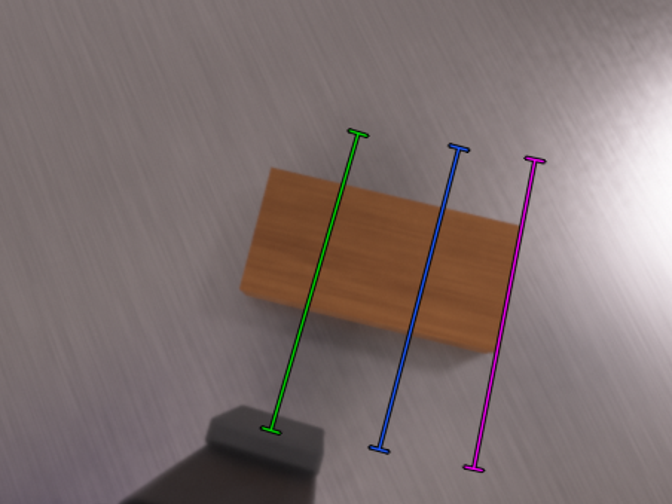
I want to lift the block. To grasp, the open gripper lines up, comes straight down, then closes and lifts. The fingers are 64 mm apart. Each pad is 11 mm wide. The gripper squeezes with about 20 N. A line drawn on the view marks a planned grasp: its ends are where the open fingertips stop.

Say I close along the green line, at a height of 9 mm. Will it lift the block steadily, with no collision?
Yes
